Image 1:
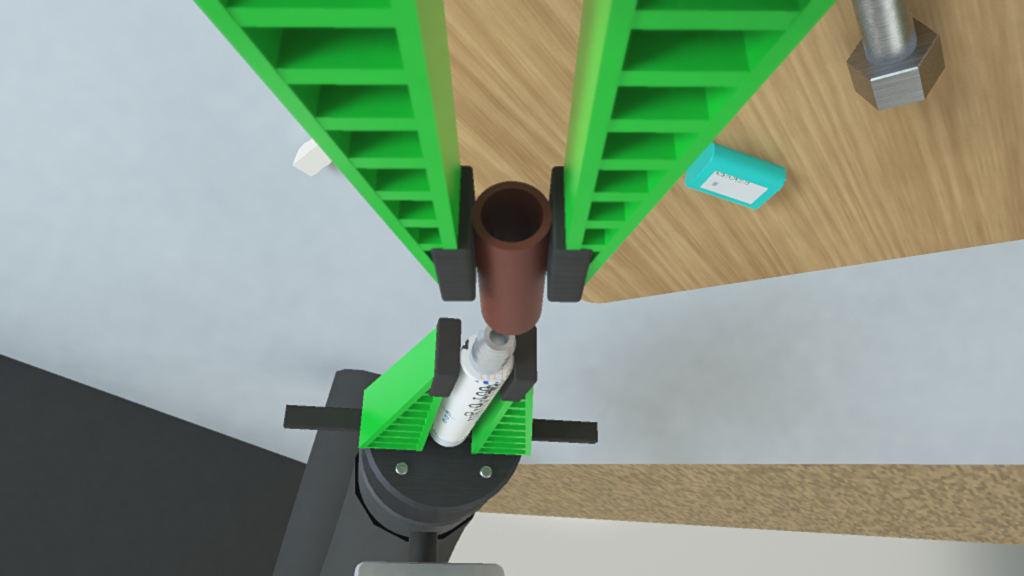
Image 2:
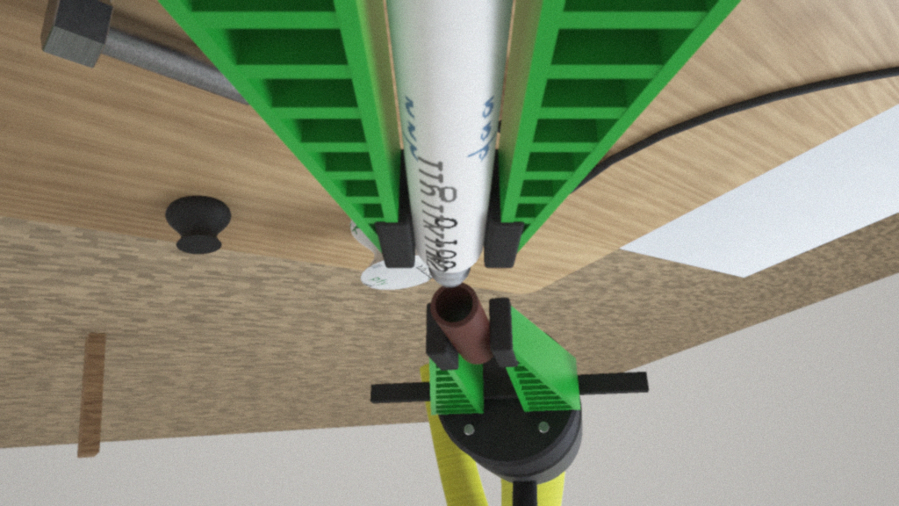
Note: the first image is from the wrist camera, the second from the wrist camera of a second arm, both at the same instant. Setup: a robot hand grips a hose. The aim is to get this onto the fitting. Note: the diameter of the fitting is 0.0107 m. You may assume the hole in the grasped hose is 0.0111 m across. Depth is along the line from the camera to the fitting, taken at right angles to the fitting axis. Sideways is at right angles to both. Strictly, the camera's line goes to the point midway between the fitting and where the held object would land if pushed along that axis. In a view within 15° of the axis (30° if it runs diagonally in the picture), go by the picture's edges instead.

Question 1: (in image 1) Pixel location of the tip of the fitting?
(499, 336)
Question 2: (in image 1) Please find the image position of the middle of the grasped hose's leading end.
(511, 307)
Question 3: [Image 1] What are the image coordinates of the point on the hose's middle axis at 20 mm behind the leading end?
(511, 269)
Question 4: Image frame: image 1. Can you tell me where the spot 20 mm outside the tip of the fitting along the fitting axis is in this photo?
(515, 306)
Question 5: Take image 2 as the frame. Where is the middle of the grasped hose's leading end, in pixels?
(454, 304)
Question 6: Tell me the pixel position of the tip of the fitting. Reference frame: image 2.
(449, 272)
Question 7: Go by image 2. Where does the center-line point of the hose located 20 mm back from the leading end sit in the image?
(466, 325)
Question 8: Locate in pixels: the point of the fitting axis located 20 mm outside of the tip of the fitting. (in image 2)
(449, 299)
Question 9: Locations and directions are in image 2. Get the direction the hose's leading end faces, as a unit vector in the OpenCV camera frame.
[-0.20, -0.41, -0.89]
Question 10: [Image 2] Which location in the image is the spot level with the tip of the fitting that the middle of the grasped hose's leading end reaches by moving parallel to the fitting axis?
(454, 275)
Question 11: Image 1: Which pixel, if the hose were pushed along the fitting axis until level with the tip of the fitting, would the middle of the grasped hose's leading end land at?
(494, 338)
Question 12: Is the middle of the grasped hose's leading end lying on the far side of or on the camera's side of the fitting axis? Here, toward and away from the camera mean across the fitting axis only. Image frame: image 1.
Camera's side
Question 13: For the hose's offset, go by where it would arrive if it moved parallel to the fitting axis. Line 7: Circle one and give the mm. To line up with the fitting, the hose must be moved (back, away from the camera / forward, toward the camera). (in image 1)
Back, away from the camera, 1 mm
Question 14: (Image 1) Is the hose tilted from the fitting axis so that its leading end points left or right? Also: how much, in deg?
10° right
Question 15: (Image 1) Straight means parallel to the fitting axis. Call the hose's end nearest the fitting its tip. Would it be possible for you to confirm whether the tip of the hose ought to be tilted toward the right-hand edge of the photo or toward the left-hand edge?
It ought to be tilted toward the left-hand edge.
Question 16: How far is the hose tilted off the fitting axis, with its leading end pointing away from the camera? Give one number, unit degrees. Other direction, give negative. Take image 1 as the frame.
5
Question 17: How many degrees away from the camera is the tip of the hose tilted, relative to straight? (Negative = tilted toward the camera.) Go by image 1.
5°
